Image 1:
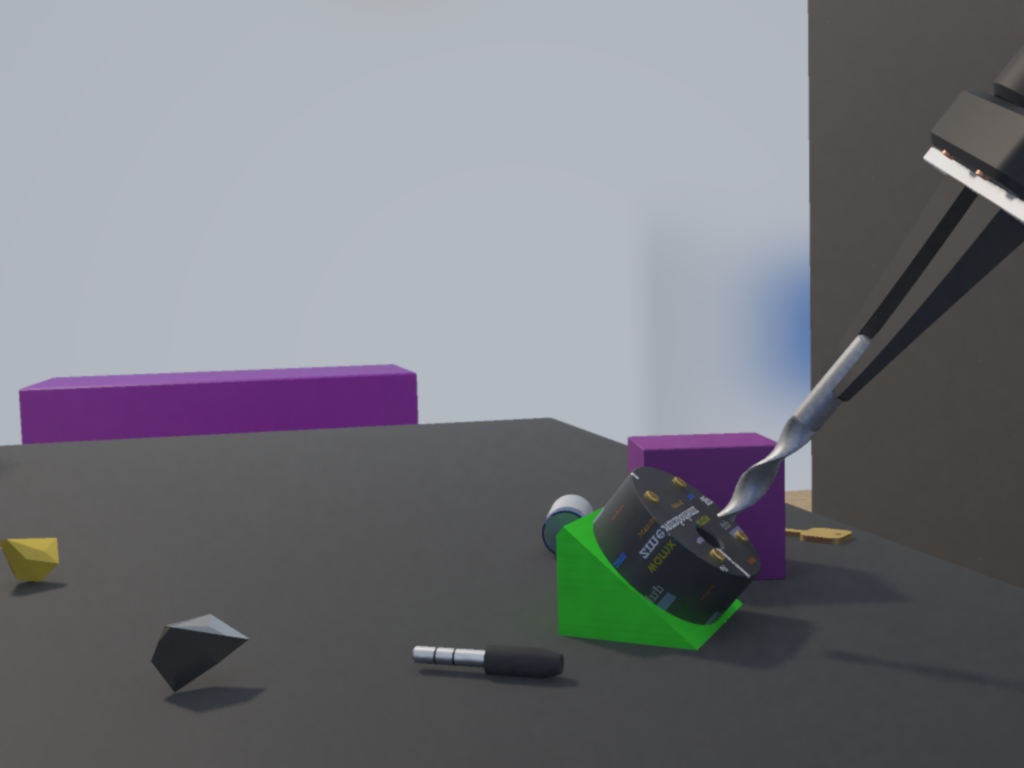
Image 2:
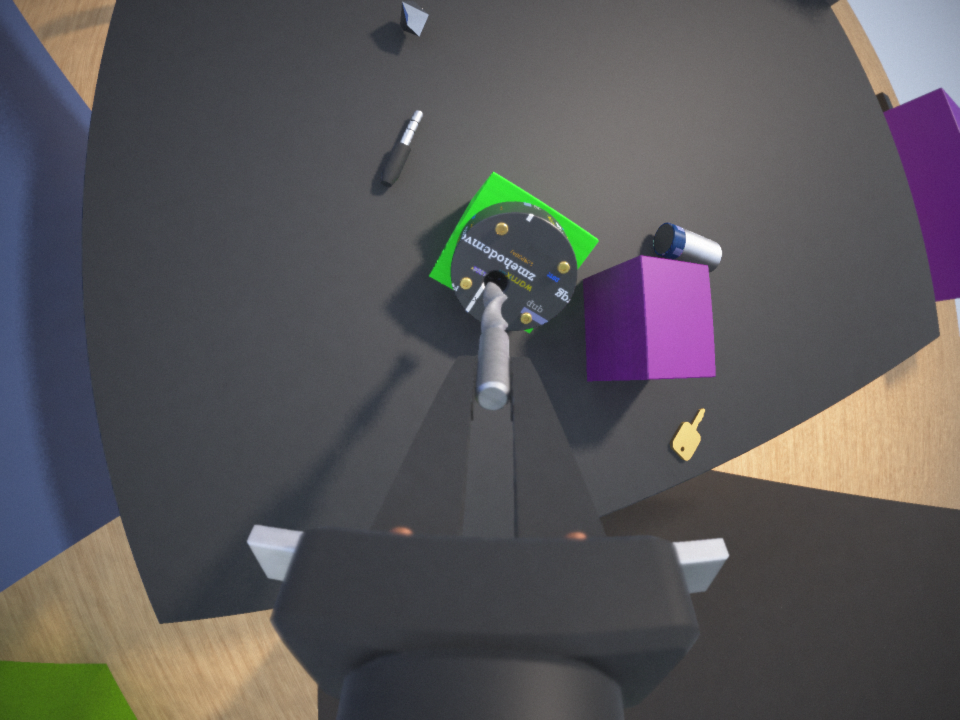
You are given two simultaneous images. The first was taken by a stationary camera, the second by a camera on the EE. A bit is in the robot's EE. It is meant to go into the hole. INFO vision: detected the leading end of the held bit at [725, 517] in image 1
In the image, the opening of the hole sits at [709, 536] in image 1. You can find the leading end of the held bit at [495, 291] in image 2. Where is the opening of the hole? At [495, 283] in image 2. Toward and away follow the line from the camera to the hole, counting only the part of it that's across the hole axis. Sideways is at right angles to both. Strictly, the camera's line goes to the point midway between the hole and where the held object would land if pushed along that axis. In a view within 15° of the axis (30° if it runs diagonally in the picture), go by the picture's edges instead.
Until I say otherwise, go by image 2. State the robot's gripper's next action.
It's lined up and straight, so guide it straight in.
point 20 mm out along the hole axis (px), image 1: [739, 501]
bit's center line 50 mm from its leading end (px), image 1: [802, 426]
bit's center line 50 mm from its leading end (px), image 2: [494, 337]
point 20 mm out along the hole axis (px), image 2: [495, 298]
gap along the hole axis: 11.1 mm
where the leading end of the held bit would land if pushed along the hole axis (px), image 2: [495, 283]
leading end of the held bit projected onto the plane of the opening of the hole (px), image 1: [709, 536]
